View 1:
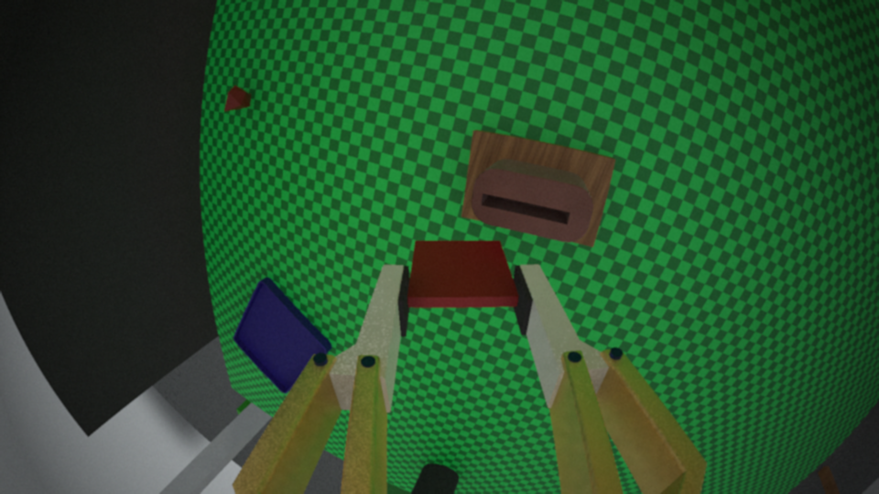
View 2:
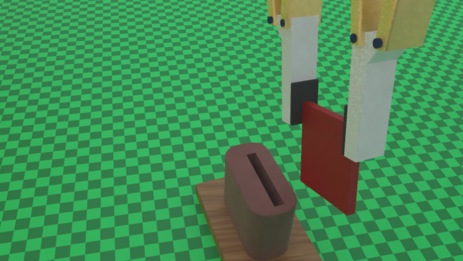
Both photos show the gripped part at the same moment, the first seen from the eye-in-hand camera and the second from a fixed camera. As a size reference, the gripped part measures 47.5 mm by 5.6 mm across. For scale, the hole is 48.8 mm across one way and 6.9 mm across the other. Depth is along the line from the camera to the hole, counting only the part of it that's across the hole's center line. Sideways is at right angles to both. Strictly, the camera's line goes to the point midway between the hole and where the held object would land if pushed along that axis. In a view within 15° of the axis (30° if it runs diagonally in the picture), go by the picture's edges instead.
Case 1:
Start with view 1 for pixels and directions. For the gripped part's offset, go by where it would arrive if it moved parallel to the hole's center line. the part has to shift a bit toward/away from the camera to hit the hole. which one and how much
toward, 35.7 mm
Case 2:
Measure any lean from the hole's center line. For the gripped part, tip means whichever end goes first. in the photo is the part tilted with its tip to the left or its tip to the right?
left
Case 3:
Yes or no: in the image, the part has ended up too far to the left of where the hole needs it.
Yes
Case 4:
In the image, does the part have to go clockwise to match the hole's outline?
Yes.
